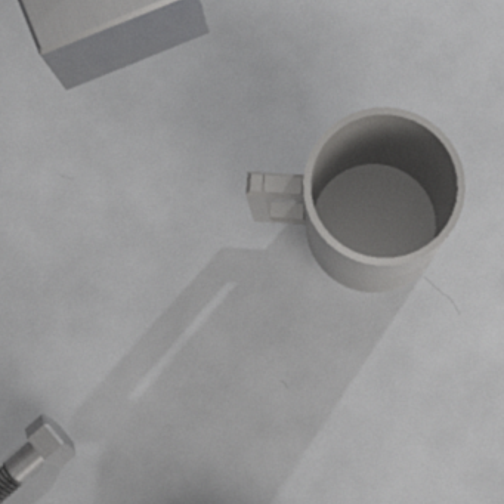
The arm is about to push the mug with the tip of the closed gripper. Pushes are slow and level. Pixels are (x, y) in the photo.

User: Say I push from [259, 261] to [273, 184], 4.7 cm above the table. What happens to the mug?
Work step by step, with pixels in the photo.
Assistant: In the photo, it goes mostly up.
The center of mass is at [365, 209].
The push's line passes left of the center of mass.
Pushing up, left of the center of mass, turns it clockwise.
Answer: It slides, and turns clockwise by about 35° (seen from above).
